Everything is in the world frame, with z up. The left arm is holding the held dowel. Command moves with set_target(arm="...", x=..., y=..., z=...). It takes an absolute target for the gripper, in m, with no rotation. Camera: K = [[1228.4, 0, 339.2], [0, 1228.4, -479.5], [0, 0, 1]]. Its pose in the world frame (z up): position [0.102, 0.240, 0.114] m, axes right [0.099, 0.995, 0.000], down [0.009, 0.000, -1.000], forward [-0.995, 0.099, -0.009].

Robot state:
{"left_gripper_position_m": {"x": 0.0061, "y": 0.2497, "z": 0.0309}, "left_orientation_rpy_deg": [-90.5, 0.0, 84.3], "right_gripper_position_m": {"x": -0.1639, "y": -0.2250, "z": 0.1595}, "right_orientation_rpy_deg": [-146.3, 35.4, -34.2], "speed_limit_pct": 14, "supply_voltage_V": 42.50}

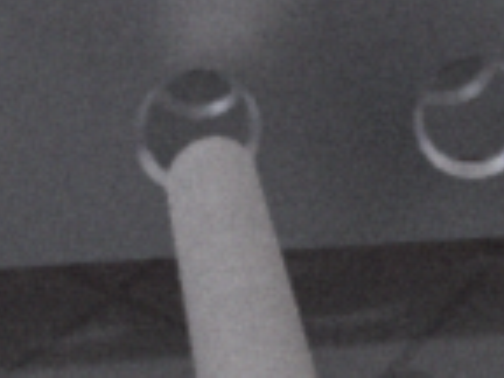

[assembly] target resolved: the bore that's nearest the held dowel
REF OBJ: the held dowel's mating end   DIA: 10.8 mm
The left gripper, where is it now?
{"x": 0.0061, "y": 0.2497, "z": 0.0309}

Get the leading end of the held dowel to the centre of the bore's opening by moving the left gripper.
set_target(arm="left", x=-0.0055, y=0.2479, z=0.0311)

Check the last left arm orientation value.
[-90.5, 0.0, 84.3]
